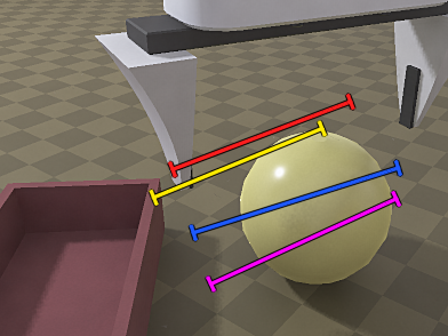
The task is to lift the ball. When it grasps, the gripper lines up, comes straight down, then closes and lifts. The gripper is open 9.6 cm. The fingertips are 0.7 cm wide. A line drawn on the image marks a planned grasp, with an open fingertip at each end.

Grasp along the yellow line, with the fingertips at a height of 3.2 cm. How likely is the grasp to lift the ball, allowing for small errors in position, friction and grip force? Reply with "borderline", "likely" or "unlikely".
unlikely
